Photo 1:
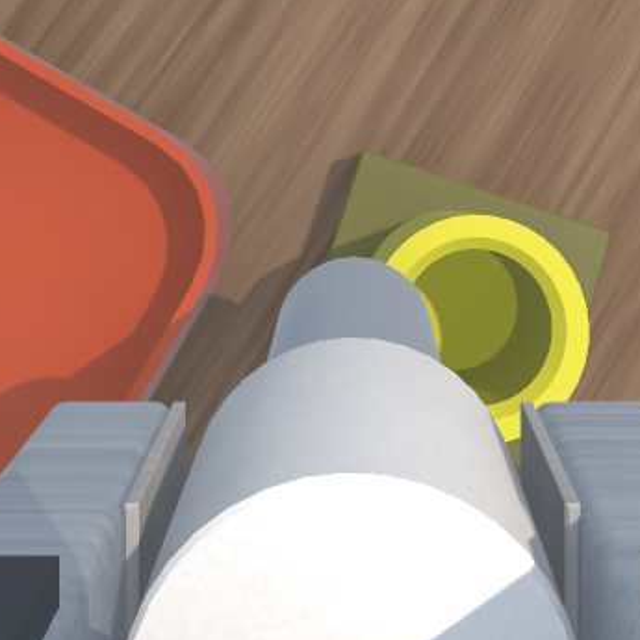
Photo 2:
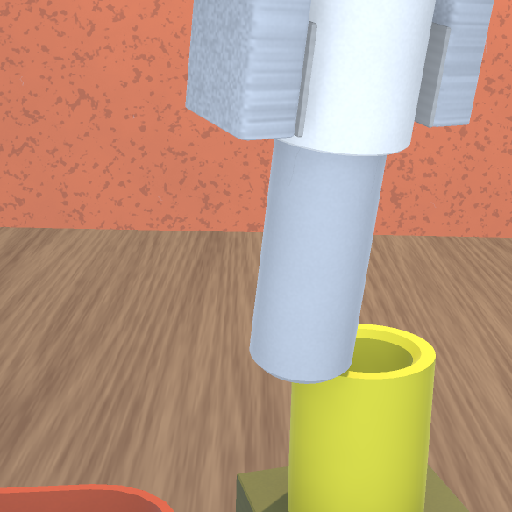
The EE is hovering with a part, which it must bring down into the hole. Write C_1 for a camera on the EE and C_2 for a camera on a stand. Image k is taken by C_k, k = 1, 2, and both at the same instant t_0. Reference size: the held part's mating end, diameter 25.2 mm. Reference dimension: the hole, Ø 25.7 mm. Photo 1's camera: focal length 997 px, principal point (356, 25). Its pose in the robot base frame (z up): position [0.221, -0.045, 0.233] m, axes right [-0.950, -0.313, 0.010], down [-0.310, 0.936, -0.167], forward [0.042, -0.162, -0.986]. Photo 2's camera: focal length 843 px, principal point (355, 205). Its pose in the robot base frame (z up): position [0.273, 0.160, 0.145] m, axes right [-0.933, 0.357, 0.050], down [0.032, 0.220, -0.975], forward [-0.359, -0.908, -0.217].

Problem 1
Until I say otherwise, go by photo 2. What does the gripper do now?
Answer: Swing the part's rear end 6 degrees left and 8 degrees away from the camera, pivoting on its tip. Shift the part 16 mm right and 13 mm away from the camera. Then guide it straight in.
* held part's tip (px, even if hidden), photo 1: (354, 330)
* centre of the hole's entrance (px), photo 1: (478, 327)
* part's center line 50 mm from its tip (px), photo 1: (353, 463)
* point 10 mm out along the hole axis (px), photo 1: (486, 336)
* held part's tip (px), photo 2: (300, 359)
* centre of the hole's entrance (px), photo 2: (364, 349)
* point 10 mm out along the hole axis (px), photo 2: (366, 312)
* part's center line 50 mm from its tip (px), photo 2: (327, 167)
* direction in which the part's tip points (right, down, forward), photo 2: [-0.15, 0.93, 0.35]
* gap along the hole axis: 2 mm
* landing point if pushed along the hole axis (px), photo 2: (299, 366)
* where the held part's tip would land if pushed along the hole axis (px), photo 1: (354, 329)
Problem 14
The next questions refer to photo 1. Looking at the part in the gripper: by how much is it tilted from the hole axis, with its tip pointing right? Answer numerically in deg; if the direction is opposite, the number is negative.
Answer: 1
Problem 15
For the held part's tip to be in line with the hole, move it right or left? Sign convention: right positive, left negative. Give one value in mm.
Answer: 21
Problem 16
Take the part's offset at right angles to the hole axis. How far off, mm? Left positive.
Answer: 21 mm
